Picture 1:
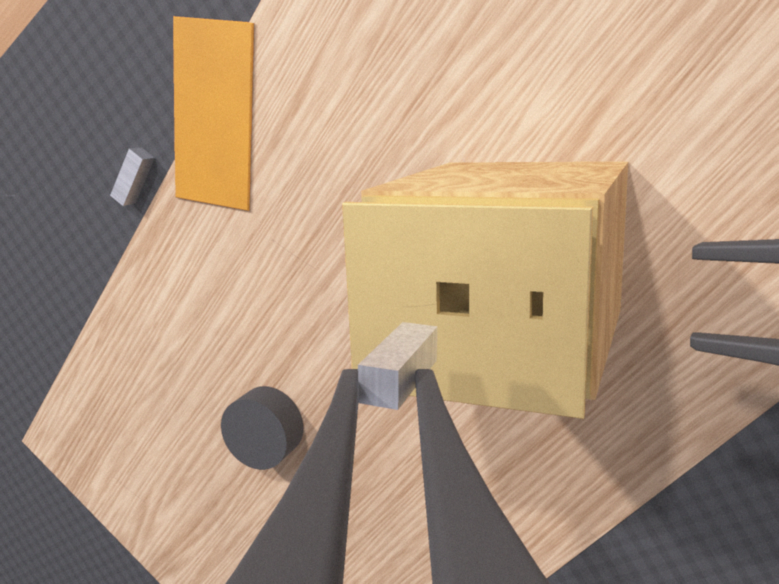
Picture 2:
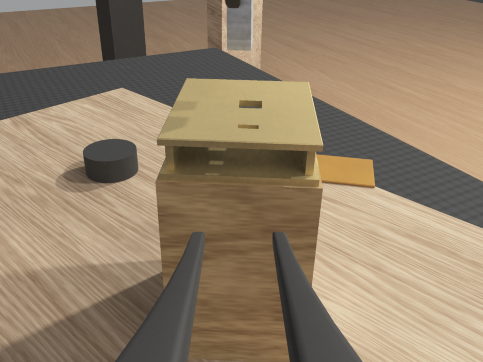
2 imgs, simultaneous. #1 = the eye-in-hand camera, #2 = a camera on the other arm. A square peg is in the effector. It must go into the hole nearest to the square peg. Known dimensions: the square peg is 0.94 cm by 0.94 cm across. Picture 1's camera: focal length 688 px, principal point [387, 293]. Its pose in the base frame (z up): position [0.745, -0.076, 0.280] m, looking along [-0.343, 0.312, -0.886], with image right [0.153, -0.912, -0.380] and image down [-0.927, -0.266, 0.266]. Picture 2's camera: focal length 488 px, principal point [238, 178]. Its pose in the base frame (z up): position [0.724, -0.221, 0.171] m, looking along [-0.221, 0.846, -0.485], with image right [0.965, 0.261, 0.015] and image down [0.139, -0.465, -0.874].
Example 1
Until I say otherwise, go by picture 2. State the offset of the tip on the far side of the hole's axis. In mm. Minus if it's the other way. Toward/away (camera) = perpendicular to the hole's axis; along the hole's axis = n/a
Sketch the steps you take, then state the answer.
Picture 2: tip at [240, 47], hole at [250, 104]
Picture 1: tip at [419, 341], hole at [452, 299]
Let g be the gap along the axis, d the offset away from picture 2's camera, and s the offset to the right in picture 2
s ≈ -4.7 mm
In picture 2 it looks 22.6 mm out along the axis: 0.94 g + 0.35 d = 22.6
In picture 1 it looks 2.2 mm across the axis (down is positive): -0.67 d - 0.74 s = 2.2
Solving: g = 23.3 mm, d = 1.9 mm
=> 1.9
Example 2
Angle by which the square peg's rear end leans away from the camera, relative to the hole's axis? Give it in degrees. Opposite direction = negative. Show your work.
Tip at [240, 47]
10 mm back along its center line: [240, 21]
If it were straight, that would be at [240, 21]
The difference has a component of 0.2 px toward the camera
At about 0.52 px/mm, that's 0.2 / 0.52 = 0.4 mm
Its rear end leans asin(0.4 / 10) = 2° that way, so its tip points away from the camera
=> -2
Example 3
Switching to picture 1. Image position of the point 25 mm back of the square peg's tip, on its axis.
[385, 379]
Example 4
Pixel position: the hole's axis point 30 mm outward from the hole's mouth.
[416, 332]
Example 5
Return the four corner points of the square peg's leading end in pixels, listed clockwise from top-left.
[402, 322], [437, 326], [436, 360], [402, 355]
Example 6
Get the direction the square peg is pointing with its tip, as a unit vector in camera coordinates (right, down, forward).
[0.35, -0.28, 0.89]
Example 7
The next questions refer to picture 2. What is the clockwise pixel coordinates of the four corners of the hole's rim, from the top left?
[239, 100], [262, 100], [261, 109], [238, 108]
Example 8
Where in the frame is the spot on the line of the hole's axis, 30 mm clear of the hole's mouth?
[252, 31]
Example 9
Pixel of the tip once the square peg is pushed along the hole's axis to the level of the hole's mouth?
[239, 102]
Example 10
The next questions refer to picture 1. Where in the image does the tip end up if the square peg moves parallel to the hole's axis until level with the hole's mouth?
[447, 314]
